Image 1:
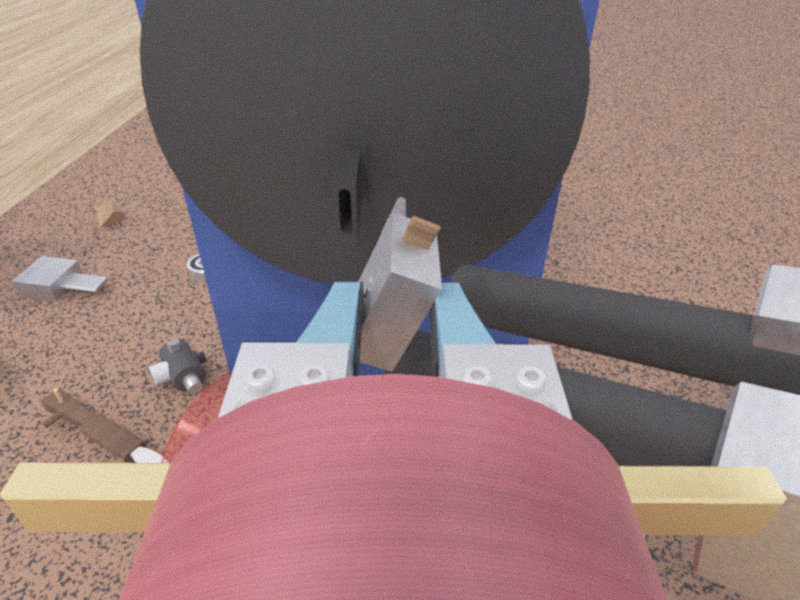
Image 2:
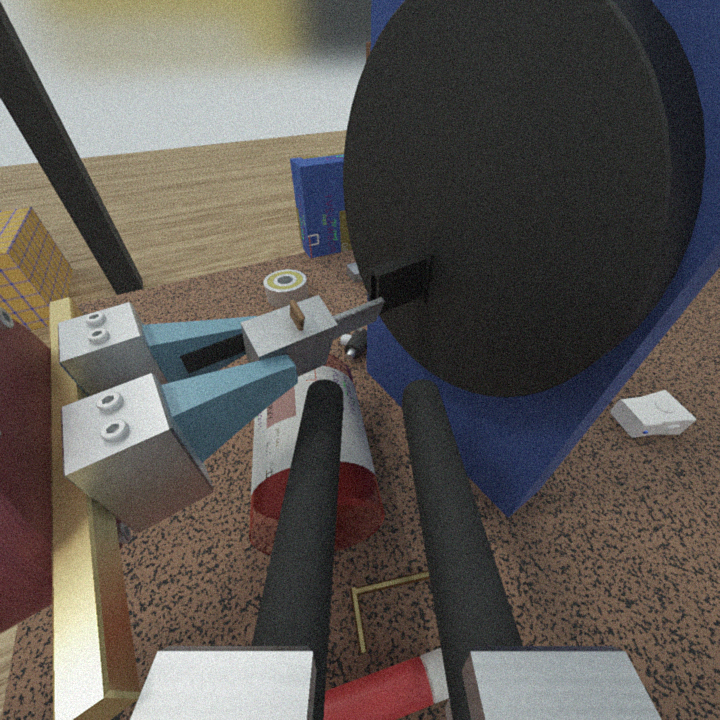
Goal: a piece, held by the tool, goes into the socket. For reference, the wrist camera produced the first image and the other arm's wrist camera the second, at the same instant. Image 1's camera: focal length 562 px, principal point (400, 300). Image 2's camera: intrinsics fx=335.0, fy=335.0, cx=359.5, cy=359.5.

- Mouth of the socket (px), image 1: (345, 211)
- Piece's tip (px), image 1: (393, 216)
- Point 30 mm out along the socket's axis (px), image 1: (336, 273)
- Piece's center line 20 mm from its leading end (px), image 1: (392, 258)
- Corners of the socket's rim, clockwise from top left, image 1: (337, 189), (350, 189), (352, 233), (340, 233)
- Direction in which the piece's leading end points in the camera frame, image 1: [0.00, -0.62, 0.78]
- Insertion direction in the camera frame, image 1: [0.00, -0.62, 0.78]
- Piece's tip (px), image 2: (378, 309)
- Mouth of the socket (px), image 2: (373, 292)
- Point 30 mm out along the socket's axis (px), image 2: (302, 319)
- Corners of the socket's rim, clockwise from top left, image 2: (371, 273), (376, 277), (375, 310), (370, 305)
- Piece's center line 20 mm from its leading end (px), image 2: (327, 330)
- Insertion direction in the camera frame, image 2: [0.83, -0.39, 0.40]
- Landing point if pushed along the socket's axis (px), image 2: (396, 302)
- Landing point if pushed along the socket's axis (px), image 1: (393, 202)

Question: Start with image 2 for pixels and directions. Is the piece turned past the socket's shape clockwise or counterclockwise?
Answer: clockwise

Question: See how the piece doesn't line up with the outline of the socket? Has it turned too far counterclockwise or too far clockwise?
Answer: clockwise

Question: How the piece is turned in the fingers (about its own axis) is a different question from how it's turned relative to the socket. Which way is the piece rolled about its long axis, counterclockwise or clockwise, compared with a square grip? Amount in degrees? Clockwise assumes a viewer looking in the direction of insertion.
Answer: 22.9° clockwise

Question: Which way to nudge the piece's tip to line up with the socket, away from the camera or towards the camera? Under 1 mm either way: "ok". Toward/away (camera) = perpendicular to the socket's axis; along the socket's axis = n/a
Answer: Away

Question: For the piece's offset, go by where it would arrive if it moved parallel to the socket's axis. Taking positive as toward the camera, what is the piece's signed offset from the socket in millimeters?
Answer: +12.6 mm
